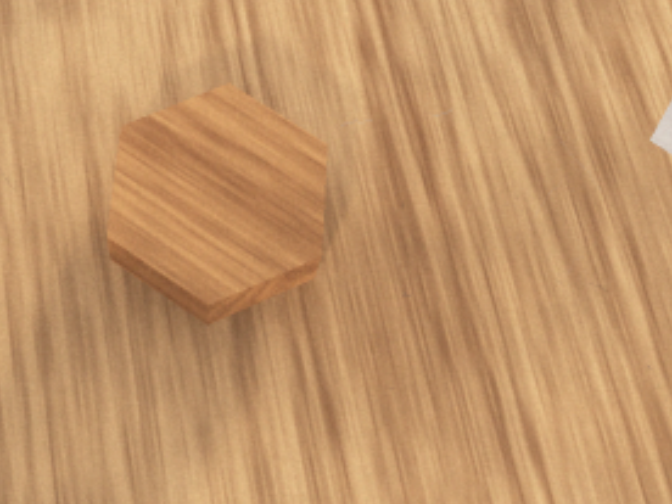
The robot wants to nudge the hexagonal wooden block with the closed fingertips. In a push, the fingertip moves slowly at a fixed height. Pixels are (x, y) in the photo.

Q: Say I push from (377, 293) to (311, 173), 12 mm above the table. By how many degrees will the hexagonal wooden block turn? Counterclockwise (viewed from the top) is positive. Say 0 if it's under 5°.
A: 18
